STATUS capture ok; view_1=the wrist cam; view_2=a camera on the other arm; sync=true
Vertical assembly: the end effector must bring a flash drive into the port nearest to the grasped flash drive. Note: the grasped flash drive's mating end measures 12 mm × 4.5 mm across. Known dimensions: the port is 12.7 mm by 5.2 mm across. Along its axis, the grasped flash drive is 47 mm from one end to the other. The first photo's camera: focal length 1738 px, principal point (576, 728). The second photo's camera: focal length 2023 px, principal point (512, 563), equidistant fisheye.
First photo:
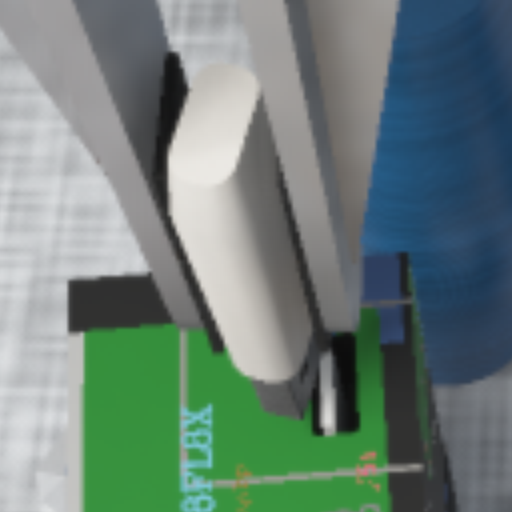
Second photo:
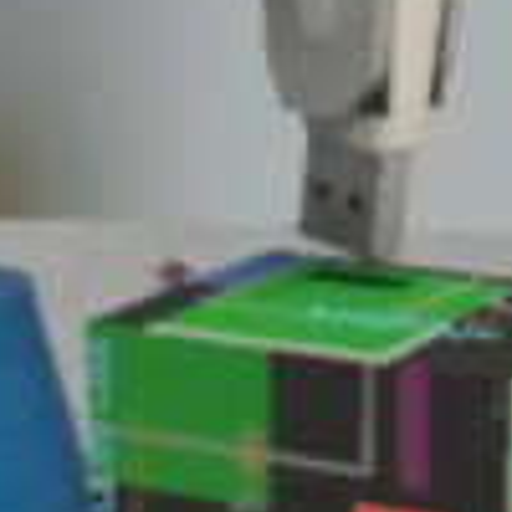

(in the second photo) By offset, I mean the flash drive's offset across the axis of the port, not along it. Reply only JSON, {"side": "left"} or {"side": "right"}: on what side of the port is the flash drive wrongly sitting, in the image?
{"side": "left"}

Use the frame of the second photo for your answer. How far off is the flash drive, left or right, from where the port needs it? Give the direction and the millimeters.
1 mm left

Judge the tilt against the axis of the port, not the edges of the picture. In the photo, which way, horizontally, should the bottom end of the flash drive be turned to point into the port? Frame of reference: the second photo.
Right

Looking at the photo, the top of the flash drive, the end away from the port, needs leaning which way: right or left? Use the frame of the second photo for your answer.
left

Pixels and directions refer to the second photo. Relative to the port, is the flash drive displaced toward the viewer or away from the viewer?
Toward the viewer

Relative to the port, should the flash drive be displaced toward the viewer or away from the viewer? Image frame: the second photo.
Away from the viewer
